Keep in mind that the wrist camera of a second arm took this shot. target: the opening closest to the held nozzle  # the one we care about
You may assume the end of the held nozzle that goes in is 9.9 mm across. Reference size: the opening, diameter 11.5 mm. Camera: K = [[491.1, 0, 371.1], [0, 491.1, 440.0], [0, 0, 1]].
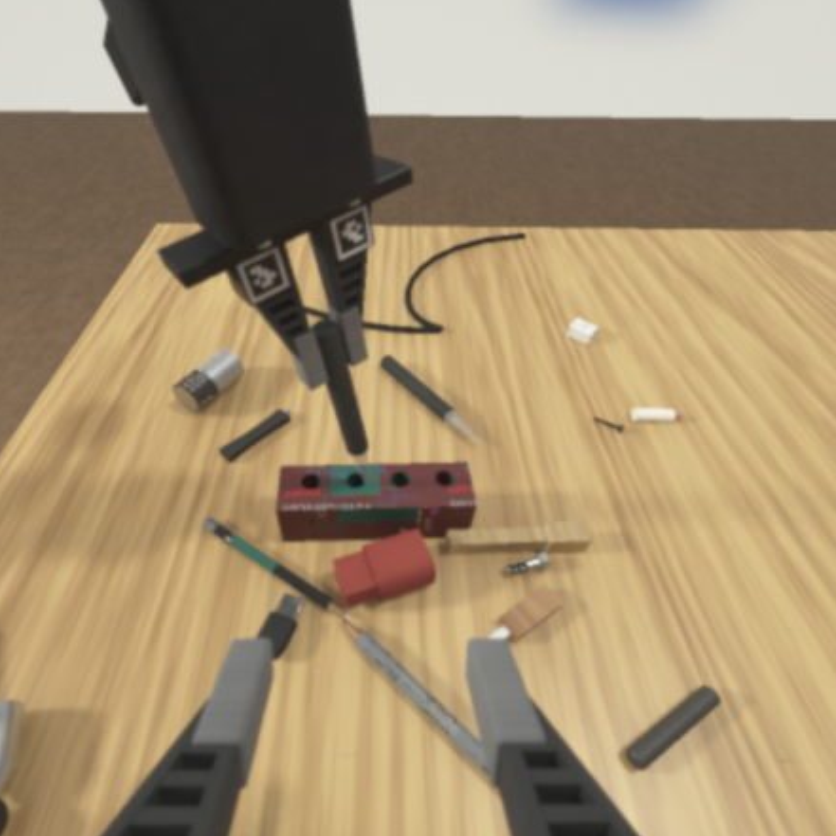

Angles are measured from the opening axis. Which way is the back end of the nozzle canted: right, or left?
It's canted left.

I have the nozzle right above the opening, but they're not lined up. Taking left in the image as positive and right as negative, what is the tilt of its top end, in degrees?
9.8°

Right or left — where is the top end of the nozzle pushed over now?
It is pushed over to the left.

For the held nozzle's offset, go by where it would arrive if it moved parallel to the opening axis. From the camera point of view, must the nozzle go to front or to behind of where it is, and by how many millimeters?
To behind, 3 mm

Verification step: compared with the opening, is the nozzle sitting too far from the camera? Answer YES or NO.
NO

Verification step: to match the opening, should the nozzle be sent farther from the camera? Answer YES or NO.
YES

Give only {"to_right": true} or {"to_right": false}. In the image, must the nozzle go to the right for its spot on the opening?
{"to_right": false}

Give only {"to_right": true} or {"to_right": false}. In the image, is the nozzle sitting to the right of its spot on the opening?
{"to_right": true}
